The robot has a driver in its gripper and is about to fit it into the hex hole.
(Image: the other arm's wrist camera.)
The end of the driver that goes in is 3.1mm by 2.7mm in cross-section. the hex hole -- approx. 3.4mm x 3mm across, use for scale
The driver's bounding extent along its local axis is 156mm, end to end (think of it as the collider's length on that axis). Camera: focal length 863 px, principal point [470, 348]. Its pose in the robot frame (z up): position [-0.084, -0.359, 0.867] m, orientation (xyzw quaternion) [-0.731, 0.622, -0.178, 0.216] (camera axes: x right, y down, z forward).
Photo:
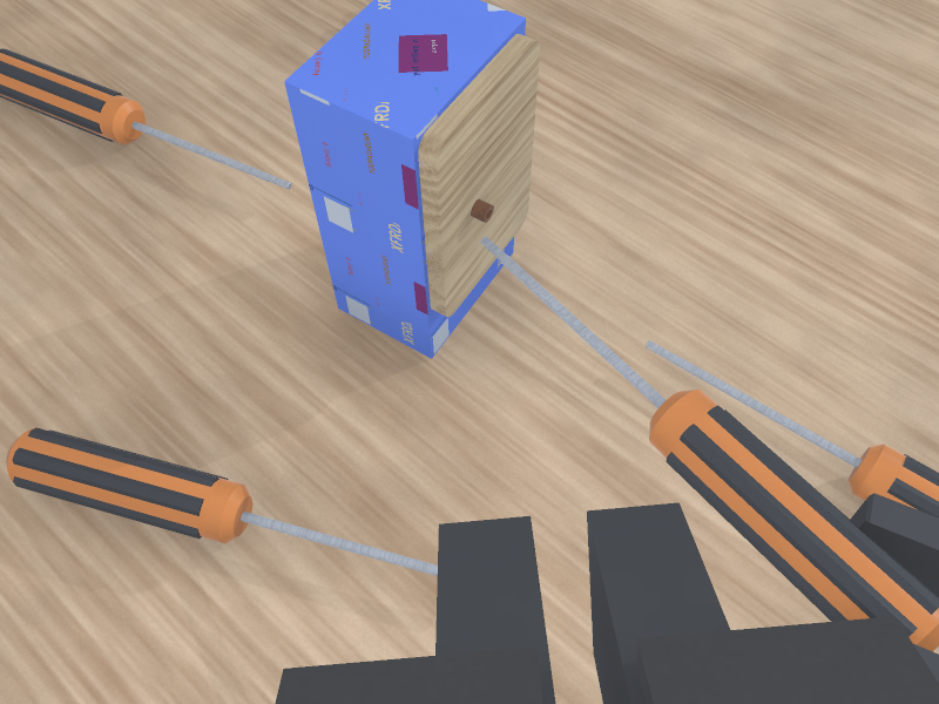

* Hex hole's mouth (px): [488, 214]
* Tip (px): [484, 239]
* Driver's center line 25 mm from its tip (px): [537, 288]
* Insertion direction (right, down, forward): [-0.85, -0.45, 0.29]
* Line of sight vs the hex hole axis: 70°
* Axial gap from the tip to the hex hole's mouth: 2.3 mm
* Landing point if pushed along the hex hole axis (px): [477, 236]
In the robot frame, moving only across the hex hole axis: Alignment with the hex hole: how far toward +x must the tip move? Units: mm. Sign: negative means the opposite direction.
6.0
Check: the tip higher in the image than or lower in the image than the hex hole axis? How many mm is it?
7.7 mm lower
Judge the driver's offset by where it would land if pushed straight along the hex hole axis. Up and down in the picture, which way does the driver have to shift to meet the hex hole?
Up
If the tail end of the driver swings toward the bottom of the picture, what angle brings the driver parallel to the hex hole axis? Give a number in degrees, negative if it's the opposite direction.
-14
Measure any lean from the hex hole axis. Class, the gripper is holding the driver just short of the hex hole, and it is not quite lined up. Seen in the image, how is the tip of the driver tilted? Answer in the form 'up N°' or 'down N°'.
up 14°
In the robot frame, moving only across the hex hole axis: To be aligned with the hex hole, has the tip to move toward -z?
No
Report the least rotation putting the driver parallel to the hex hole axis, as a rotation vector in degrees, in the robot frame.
[4, -2, 20]
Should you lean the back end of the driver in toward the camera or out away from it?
away
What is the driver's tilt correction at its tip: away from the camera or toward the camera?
The tip needs 15° toward the camera.
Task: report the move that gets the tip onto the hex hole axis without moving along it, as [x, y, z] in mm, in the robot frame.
[6.0, -2.5, 4.1]
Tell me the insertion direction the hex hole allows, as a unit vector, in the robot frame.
[0.39, 0.92, 0.00]
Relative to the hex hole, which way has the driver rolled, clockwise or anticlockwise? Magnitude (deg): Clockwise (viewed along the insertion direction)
Can't tell exactly from this view: somewhere between 42° clockwise and 12° anticlockwise. I'd look again from closer, or from another side.
